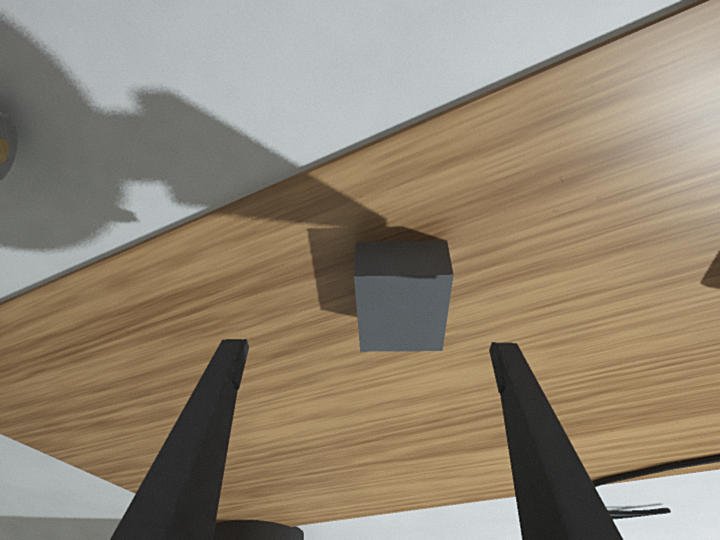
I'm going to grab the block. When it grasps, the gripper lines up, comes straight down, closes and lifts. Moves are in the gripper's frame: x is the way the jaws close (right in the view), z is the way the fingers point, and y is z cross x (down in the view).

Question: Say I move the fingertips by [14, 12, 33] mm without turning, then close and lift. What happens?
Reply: It's held firmly, and lifts cleanly.

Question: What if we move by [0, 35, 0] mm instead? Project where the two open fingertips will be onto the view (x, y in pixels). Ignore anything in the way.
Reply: [266, 400] and [470, 403]

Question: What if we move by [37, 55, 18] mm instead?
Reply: [368, 386] and [544, 389]

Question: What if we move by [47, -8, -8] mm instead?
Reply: [404, 352] and [673, 355]

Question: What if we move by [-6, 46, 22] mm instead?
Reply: [266, 365] and [444, 367]
